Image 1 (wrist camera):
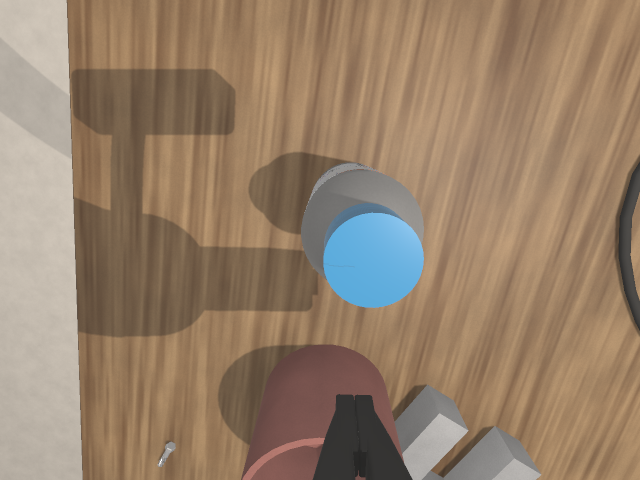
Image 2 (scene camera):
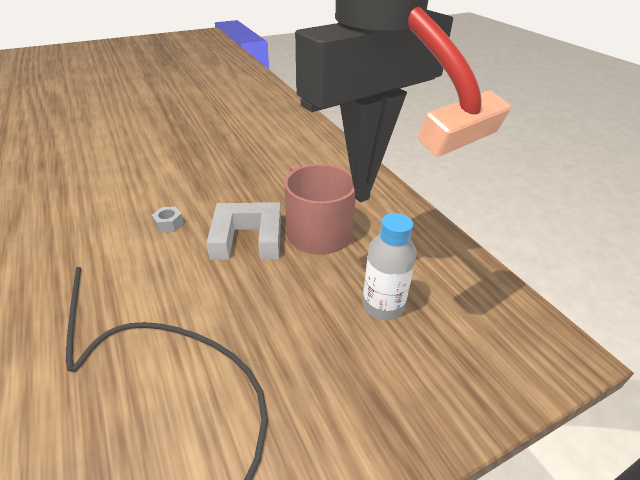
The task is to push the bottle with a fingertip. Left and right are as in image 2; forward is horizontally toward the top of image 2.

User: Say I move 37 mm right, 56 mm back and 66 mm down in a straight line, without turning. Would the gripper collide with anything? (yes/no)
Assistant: yes
